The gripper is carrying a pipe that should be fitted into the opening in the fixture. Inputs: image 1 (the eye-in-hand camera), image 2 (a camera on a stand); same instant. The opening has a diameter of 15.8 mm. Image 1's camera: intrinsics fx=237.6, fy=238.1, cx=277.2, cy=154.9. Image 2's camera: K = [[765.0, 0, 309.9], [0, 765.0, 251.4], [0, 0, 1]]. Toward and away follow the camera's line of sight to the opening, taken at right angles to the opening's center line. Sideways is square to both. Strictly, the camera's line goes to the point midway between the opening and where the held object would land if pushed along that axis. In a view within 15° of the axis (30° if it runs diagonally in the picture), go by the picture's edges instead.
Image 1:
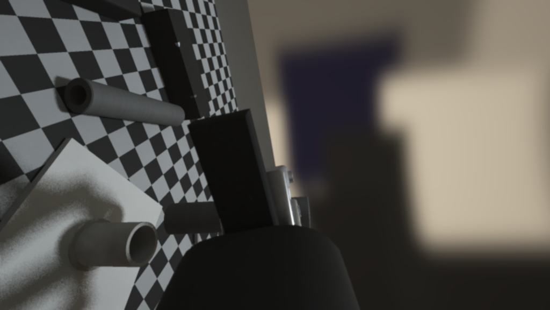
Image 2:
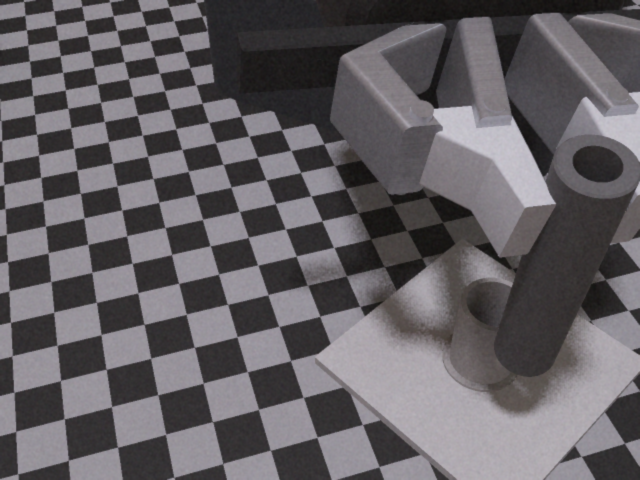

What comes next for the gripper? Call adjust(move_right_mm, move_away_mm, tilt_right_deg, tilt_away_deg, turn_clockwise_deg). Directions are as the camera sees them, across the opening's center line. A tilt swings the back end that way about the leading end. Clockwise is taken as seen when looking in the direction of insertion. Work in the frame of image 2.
adjust(-10.3, 14.4, -1, 7, 0)
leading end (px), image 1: (171, 218)
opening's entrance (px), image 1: (143, 243)
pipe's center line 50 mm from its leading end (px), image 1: (269, 214)
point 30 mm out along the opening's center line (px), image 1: (205, 243)
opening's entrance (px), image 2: (495, 303)
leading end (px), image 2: (524, 349)
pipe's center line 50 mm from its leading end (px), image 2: (571, 229)
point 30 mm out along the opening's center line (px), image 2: (516, 226)
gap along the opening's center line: 3 mm
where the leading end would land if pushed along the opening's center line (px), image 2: (522, 356)
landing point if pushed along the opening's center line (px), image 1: (166, 218)
